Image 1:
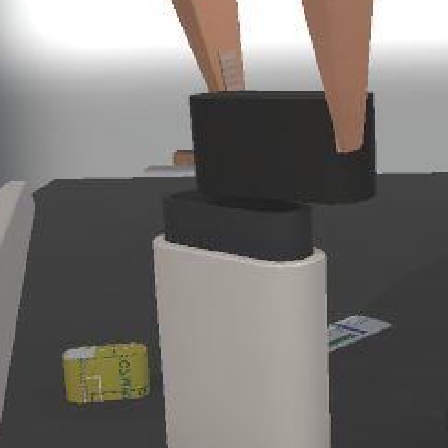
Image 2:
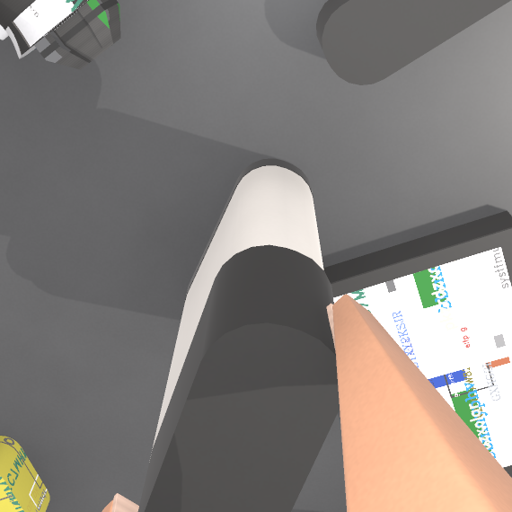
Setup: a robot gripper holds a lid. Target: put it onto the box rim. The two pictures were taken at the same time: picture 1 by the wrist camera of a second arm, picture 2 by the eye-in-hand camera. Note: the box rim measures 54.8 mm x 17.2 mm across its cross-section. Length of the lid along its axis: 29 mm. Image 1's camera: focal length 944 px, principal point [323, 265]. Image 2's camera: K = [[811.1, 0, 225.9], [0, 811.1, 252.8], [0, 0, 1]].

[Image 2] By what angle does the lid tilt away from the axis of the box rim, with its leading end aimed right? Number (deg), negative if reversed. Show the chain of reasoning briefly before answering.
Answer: Leading end at [237, 384]
20 mm back along its center line: [231, 450]
If it were straight, that would be at [232, 448]
The difference has a component of 1.0 px left
At about 6.0 px/mm, that's 1.0 / 6.0 = 0.2 mm
Its rear end leans asin(0.2 / 20) = 1° that way, so its leading end points right
Answer: 1

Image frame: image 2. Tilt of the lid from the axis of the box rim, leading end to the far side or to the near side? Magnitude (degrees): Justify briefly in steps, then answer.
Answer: Leading end at [237, 384]
20 mm back along its center line: [231, 450]
If it were straight, that would be at [232, 448]
The difference has a component of 2.2 px to the far side
At about 4.99 px/mm, that's 2.2 / 4.99 = 0.4 mm
Its rear end leans asin(0.4 / 20) = 1° that way, so its leading end points to the near side
Answer: near side, 1°

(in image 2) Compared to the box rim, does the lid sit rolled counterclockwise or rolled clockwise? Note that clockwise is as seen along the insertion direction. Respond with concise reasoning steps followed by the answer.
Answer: Across its leading end, its midline runs from [182, 367] to [291, 401]
Matched to the box rim, that would run from [183, 363] to [289, 405]
So it's rolled about 5° counterclockwise
Answer: counterclockwise

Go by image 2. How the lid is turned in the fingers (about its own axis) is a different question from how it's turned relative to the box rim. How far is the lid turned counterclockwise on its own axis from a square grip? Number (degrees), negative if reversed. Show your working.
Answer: Across its leading end, its midline runs from [182, 367] to [291, 401]
Square in the fingers, that would run from [193, 350] to [279, 418]
So it's rolled about 23° counterclockwise
Answer: 23

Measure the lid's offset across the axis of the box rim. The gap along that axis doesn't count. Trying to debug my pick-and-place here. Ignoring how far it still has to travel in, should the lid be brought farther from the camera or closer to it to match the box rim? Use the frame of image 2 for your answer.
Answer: Farther

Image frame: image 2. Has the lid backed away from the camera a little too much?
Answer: No

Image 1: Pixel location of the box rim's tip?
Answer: [233, 201]

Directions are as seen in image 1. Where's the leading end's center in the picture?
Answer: [283, 192]

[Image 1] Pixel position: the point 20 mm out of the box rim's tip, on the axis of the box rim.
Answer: [230, 135]

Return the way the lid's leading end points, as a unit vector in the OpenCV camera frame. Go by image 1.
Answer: [0.04, 0.97, 0.26]

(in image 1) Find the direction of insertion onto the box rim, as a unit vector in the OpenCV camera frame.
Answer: [0.02, 0.96, 0.27]

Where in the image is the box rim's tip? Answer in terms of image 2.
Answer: [234, 445]

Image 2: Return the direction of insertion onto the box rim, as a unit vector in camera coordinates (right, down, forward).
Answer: [0.05, -0.38, 0.92]

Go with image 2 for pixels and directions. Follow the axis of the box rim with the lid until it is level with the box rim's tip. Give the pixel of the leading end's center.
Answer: [237, 376]

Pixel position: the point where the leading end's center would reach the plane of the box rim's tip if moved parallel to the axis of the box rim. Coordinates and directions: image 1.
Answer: [284, 203]

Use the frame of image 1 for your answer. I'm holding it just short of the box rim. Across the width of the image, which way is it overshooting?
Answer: To the right.

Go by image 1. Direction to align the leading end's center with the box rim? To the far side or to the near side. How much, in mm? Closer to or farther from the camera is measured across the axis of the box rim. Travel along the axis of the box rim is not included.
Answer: far side, 5.5 mm

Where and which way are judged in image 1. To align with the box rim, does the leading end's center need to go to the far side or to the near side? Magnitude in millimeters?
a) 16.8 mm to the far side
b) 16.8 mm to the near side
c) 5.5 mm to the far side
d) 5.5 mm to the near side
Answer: c
